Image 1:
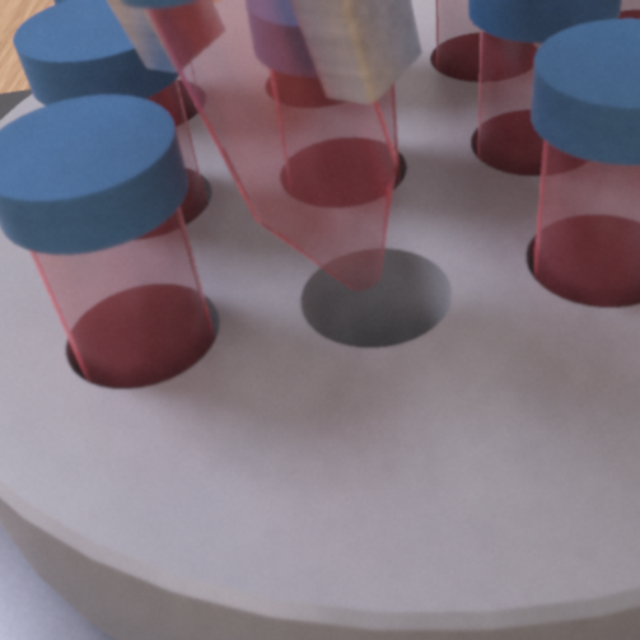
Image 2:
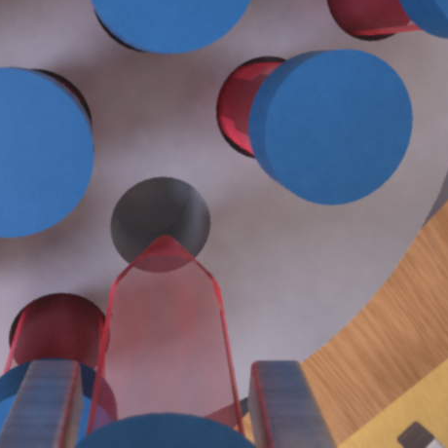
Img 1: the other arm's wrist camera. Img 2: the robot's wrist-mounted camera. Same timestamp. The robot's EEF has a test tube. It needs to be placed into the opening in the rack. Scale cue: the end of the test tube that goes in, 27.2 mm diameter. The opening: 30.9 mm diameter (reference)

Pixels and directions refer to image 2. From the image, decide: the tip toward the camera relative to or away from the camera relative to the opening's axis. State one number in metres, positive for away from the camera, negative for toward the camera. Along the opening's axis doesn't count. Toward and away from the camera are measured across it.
0.0033

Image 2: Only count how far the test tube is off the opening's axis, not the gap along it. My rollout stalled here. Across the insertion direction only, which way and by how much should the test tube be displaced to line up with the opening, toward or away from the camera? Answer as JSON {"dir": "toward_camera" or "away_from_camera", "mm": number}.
{"dir": "toward_camera", "mm": 3.3}

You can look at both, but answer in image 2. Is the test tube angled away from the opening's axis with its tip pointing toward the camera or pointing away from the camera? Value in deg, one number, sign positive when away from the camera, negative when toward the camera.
-8

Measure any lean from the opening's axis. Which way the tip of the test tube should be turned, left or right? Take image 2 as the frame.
It should be turned to the left.

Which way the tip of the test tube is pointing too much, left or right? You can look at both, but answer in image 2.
It points too much to the right.
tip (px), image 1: [364, 278]
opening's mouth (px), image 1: [375, 295]
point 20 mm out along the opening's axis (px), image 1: [368, 213]
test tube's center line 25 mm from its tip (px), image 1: [321, 177]
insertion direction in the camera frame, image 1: [0.08, 0.70, 0.71]
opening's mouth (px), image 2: [161, 225]
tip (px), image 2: [165, 245]
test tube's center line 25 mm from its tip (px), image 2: [165, 303]
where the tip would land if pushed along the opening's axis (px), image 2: [162, 236]
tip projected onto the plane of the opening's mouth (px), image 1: [366, 304]
